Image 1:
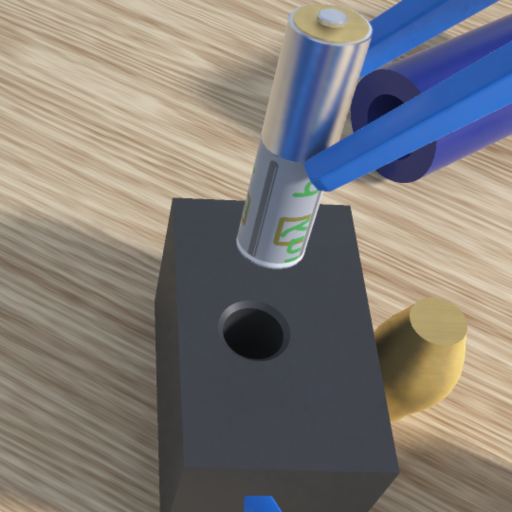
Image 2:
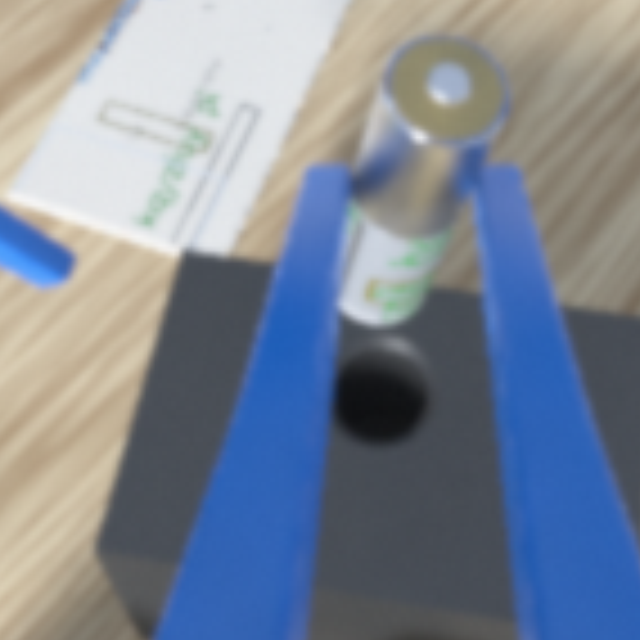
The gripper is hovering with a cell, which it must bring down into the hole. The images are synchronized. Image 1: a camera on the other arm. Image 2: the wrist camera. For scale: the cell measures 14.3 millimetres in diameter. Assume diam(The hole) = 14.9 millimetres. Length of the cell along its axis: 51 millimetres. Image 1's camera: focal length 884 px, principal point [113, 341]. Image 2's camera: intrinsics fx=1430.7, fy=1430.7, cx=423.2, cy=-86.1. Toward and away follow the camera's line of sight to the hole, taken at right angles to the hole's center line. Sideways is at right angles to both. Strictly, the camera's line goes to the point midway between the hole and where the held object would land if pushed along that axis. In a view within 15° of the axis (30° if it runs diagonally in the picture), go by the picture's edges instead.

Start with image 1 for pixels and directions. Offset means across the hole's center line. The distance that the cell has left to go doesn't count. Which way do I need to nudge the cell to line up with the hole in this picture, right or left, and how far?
Right, 2.8 mm

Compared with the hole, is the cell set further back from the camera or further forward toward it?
Further forward

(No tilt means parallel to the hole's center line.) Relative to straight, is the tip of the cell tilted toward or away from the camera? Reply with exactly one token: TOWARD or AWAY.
TOWARD

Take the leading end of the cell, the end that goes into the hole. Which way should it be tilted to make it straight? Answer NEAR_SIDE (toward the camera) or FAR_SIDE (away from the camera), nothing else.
FAR_SIDE
